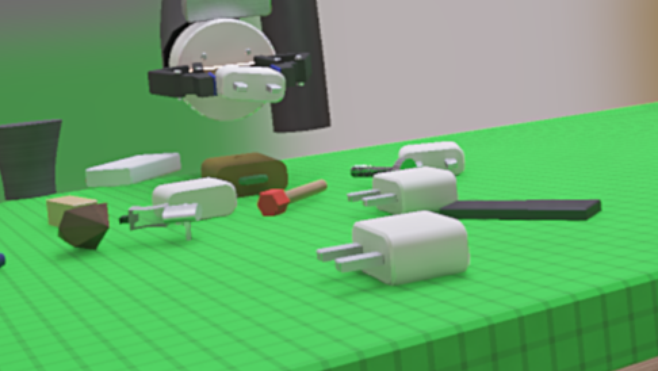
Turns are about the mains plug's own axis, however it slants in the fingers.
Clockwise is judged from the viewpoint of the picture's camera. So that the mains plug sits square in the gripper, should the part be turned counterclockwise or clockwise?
Counterclockwise
